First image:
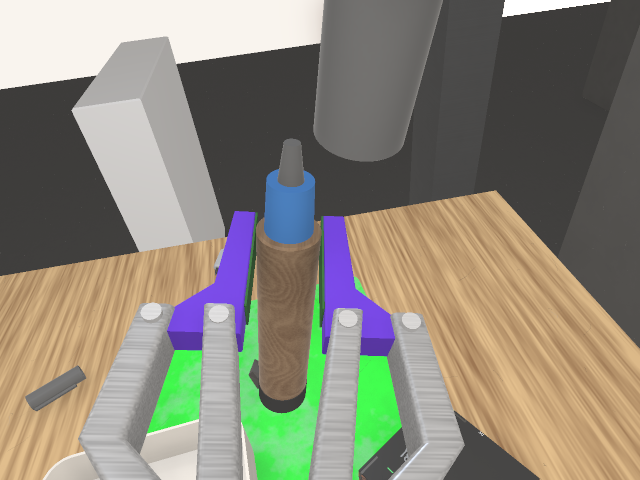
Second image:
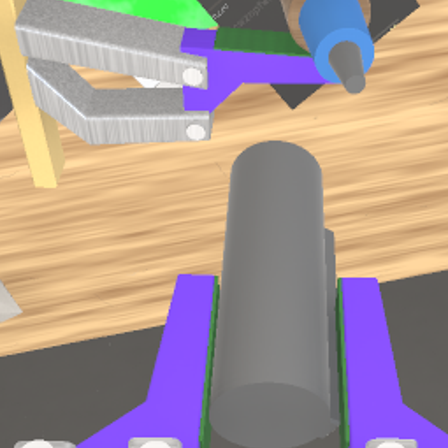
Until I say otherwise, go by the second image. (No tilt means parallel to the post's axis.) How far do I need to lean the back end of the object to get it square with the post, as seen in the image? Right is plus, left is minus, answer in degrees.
9°
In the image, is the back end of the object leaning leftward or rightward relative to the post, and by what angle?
Leftward, 9°
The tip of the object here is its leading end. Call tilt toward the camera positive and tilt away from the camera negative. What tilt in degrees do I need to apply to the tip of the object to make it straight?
+3°
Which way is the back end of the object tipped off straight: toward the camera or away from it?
The back end is tipped toward the camera.
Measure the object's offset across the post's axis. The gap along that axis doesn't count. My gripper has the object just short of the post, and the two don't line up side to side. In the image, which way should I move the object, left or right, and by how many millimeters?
Right, 20.0 mm
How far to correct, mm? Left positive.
-20.0 mm
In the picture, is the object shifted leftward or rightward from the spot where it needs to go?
It's shifted leftward.
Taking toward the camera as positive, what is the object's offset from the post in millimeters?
-7.3 mm
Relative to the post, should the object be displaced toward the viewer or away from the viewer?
Toward the viewer
